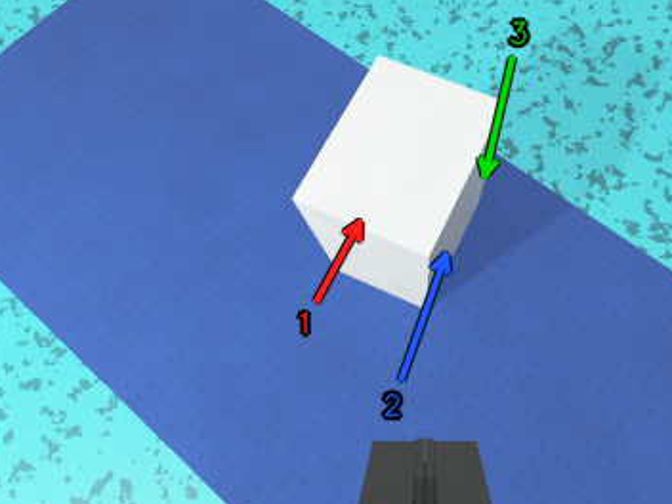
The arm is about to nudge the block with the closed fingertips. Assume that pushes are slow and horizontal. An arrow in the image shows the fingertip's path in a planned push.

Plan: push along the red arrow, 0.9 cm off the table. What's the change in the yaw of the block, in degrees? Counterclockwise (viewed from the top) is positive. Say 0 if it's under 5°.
-28
